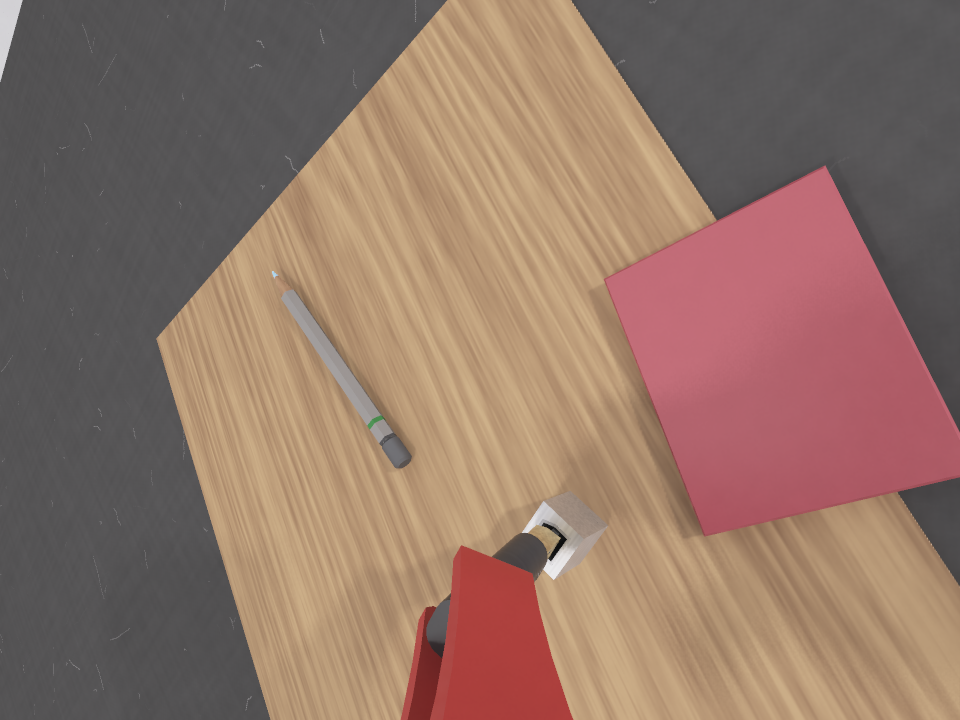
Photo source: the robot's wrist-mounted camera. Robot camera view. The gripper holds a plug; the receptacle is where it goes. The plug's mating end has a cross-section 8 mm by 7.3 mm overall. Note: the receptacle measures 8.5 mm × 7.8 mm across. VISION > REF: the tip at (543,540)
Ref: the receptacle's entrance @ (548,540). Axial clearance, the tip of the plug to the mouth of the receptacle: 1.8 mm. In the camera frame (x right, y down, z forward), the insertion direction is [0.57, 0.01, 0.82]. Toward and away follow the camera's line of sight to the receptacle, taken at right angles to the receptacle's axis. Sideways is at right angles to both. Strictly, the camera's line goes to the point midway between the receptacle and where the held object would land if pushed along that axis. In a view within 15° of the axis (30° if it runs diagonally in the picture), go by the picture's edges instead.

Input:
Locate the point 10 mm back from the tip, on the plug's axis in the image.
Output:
(528,554)

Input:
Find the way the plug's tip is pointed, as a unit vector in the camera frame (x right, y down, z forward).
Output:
[0.47, -0.11, 0.88]

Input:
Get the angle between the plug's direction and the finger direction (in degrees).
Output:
31

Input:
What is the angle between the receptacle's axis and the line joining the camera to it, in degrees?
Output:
32

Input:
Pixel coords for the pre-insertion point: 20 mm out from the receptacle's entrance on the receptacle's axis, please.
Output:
(509,559)

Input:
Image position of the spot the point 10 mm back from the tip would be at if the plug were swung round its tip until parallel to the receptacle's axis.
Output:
(524,549)

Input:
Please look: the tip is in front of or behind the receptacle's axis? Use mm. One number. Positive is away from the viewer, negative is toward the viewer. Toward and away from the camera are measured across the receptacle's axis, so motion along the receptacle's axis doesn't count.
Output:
0

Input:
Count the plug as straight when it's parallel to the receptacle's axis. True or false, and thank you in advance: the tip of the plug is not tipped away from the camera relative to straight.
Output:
False

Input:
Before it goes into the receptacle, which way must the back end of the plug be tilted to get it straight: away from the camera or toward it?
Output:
The back end must be tilted 2° away from the camera.

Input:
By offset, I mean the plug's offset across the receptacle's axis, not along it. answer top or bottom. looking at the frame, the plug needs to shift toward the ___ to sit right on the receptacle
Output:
bottom

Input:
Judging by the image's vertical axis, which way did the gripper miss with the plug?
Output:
Up

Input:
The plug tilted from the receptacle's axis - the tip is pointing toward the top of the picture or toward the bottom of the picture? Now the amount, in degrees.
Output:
9° up

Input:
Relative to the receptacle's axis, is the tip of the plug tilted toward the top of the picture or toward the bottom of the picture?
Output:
up
